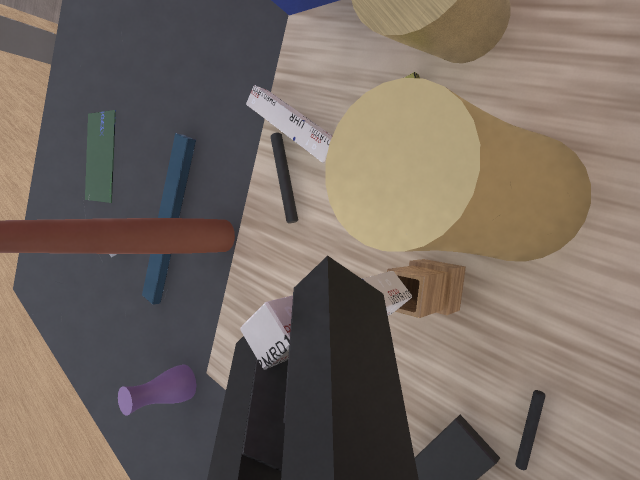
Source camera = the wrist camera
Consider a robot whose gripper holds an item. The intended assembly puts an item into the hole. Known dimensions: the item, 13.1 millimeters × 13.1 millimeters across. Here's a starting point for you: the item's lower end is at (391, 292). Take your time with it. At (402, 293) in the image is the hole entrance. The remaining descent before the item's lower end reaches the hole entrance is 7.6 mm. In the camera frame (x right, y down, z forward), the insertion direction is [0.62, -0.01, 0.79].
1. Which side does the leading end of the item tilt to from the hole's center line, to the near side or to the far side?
far side
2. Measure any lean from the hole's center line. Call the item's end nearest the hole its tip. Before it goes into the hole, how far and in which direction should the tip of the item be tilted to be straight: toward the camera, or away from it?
3° toward the camera
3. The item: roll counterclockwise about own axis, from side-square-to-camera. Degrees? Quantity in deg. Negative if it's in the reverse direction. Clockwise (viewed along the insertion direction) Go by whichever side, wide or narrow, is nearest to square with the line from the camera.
19
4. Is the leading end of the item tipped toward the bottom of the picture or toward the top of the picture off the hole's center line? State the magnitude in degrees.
up, 3°
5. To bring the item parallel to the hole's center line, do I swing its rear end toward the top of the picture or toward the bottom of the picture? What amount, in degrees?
up, 3°
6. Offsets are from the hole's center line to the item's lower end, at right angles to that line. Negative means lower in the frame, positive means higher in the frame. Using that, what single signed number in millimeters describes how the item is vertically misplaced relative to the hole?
+1.1 mm
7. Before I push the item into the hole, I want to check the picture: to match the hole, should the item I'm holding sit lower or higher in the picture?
lower
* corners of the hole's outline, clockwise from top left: (390, 273), (419, 280), (415, 312), (386, 305)
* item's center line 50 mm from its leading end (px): (321, 316)
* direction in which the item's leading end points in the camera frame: [0.57, -0.05, 0.82]
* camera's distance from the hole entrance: 18.2 cm
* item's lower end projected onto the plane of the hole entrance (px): (400, 290)
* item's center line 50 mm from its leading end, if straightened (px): (312, 310)
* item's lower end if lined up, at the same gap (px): (393, 295)
